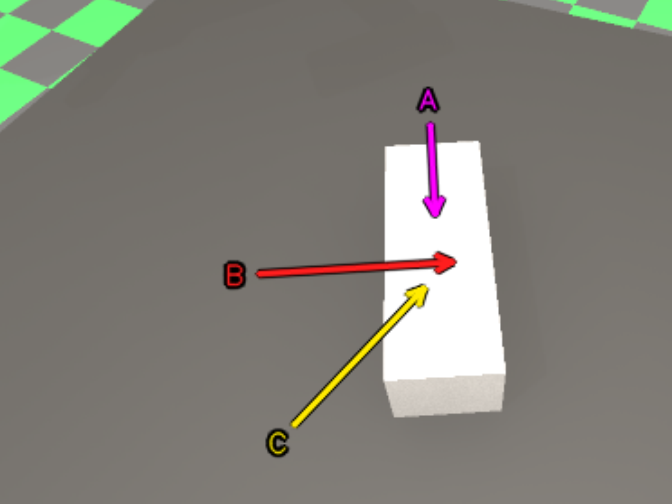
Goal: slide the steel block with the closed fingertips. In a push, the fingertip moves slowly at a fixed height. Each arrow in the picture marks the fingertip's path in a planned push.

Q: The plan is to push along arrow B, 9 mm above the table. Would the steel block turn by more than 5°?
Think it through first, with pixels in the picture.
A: The push goes from (259, 273) to (451, 262).
In the picture, it goes mostly right.
The center of mass is at (439, 269). Projected to the push's height, it's at (439, 275).
The push's line passes above the center of mass.
Pushing right, above the center of mass, turns it clockwise.
Answer: Yes.
